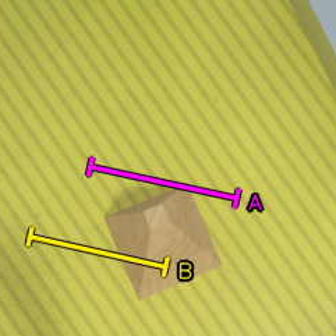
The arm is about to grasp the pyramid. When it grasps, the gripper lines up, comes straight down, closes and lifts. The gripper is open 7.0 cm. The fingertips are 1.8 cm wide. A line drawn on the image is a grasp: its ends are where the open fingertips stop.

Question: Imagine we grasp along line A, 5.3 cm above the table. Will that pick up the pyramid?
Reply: No.
